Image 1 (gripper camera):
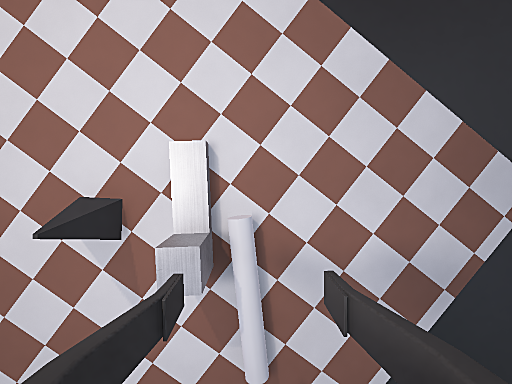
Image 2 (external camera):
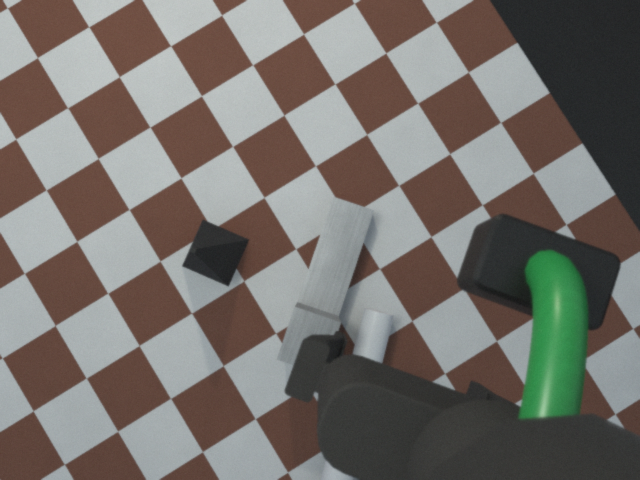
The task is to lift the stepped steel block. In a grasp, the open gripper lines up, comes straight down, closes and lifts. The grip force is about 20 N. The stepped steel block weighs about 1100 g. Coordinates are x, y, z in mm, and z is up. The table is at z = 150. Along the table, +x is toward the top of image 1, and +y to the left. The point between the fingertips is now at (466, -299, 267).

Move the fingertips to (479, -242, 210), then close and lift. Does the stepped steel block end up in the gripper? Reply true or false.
true
